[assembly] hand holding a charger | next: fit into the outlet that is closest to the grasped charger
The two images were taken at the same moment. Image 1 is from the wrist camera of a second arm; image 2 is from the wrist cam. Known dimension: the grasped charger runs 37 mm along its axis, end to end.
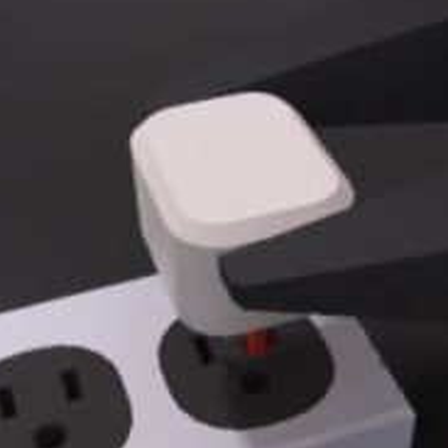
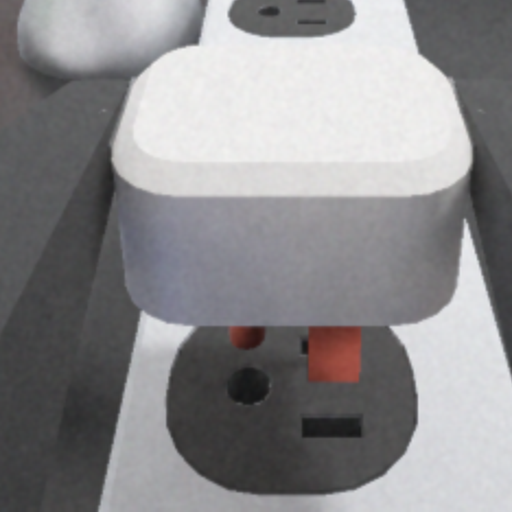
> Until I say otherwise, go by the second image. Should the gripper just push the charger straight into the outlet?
Yes. It's lined up and straight, so guide it straight in.
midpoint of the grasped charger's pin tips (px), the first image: (244, 324)
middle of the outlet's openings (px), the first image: (245, 358)
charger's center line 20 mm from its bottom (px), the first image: (240, 237)
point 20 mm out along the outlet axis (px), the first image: (240, 277)
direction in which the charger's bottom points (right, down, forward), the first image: [-0.02, 0.74, 0.67]
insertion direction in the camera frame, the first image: [-0.02, 0.74, 0.67]
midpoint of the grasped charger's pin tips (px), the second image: (291, 337)
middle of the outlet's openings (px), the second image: (291, 383)
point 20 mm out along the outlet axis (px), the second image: (291, 271)
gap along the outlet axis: 9 mm
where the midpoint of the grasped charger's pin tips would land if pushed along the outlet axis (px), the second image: (292, 384)
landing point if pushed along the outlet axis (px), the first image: (246, 358)
